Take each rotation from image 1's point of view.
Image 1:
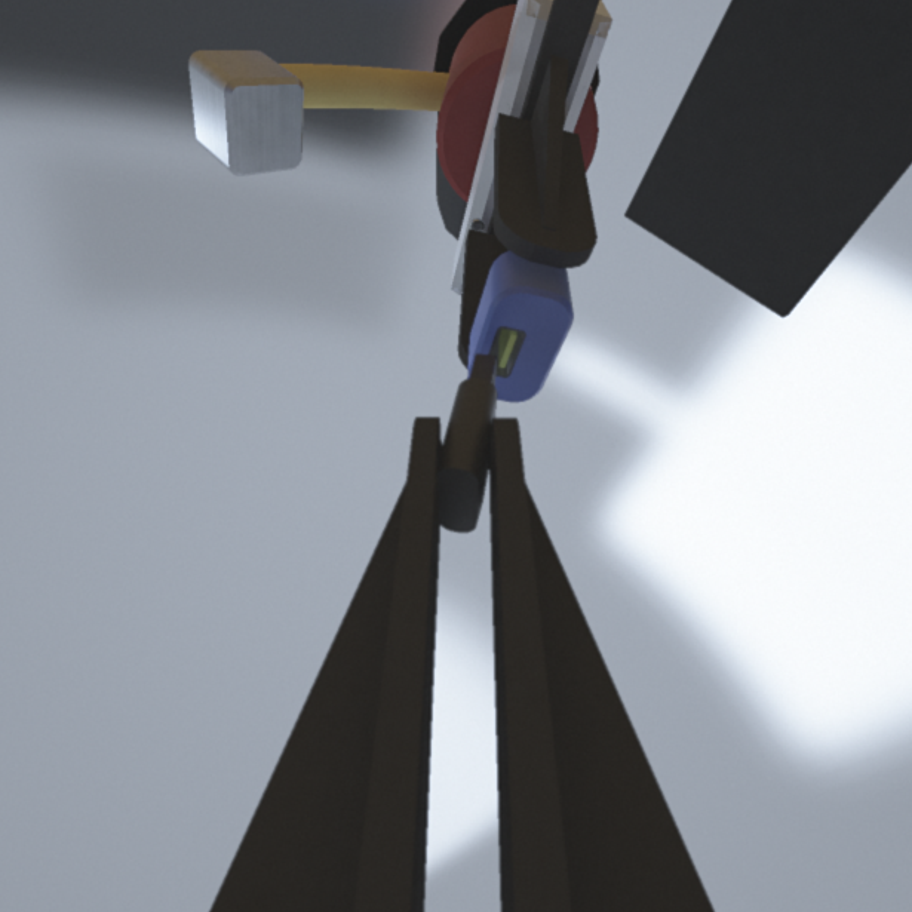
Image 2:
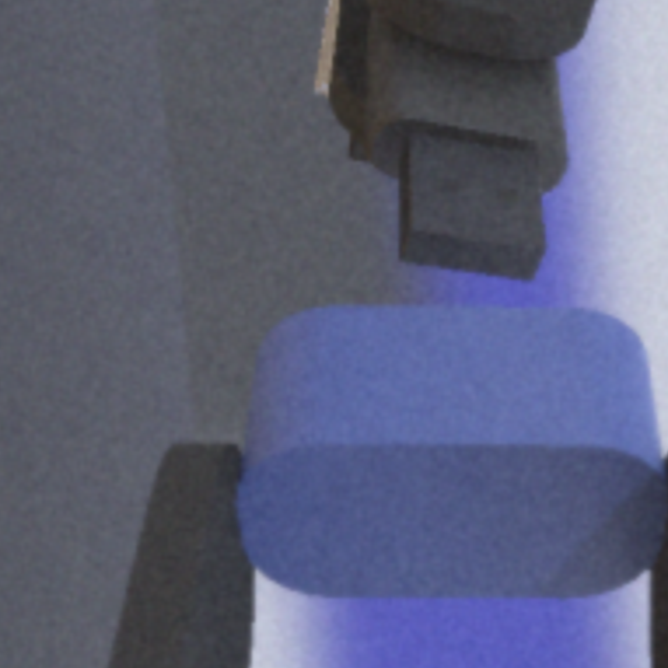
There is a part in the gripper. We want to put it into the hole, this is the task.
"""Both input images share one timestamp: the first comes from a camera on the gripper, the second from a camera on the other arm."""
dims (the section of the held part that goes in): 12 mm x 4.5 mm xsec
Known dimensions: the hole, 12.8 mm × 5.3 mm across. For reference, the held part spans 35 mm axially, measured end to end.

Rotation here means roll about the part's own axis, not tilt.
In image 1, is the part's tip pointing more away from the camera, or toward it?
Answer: Away
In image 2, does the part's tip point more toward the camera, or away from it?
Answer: Toward
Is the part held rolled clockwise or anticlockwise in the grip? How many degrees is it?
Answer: 0°
